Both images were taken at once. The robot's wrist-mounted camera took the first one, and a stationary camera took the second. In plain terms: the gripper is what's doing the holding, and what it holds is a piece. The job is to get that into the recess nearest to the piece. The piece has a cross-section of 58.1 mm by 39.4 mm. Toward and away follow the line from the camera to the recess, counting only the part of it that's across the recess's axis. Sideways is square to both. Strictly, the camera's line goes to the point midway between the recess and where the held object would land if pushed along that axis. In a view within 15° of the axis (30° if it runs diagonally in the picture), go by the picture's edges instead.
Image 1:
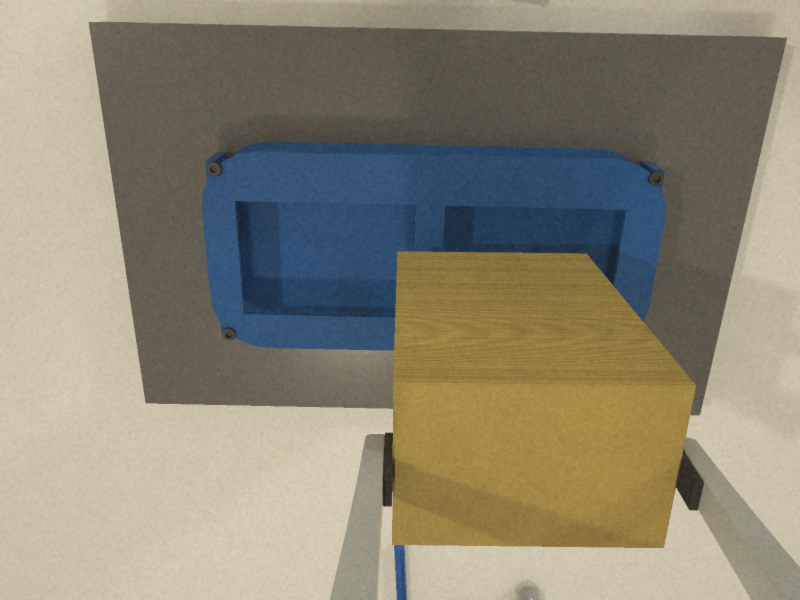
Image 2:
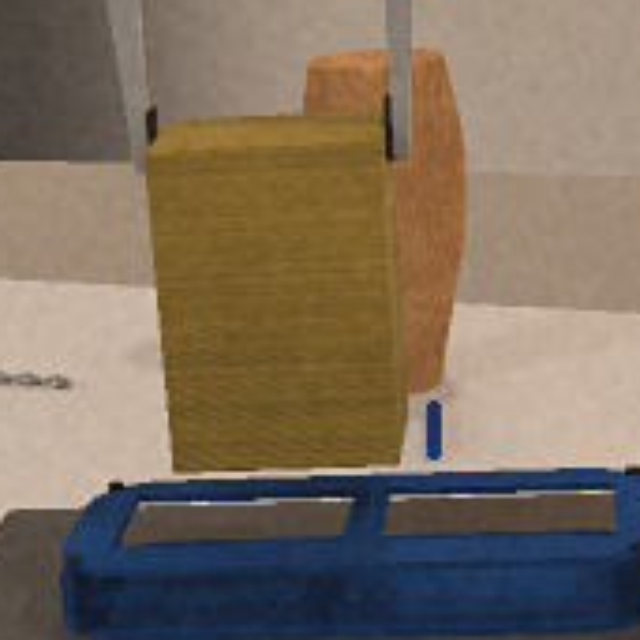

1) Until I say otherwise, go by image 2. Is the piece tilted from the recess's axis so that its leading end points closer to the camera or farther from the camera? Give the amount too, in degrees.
Farther, 1 deg

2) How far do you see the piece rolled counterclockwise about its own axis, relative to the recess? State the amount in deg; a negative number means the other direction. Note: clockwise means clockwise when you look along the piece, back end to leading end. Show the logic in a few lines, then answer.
Across its leading end, its midline runs from (186, 449) to (402, 441)
Matched to the recess, that would run from (186, 448) to (402, 441)
So it's rolled about 1° counterclockwise
Final answer: 1

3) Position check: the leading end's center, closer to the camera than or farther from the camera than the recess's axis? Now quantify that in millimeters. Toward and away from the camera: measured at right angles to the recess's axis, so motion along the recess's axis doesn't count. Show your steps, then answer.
Image 2: leading end at (293, 445), recess at (235, 518)
Image 1: leading end at (488, 311), recess at (529, 266)
Let g be the gap along the axis, d the offset away from image 2's camera, and s the offset to the right in image 2
s ≈ 16.5 mm
In image 2 it looks 17.8 mm out along the axis: 0.95 g + 0.32 d = 17.8
In image 1 it looks 6.9 mm out along the axis: 0.38 g + 0.86 d - 0.34 s = 6.9
Solving: g = 16.3 mm, d = 7.4 mm
Final answer: Farther, 7.4 mm
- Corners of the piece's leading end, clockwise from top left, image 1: (399, 252), (584, 254), (571, 365), (397, 363)
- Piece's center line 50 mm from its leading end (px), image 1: (511, 388)
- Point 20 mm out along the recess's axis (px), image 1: (541, 288)
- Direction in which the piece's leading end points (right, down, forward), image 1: [0.01, -0.37, 0.93]
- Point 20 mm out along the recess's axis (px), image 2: (230, 445)
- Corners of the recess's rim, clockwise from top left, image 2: (138, 496), (355, 490), (340, 541), (111, 547)
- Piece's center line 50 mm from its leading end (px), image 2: (279, 259)
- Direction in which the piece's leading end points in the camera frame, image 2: [0.08, 0.95, 0.30]
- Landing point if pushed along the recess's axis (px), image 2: (298, 504)
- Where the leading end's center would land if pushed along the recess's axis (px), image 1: (482, 291)

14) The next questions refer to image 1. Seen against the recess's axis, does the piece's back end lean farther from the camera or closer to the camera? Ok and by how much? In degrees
Closer, 1 deg
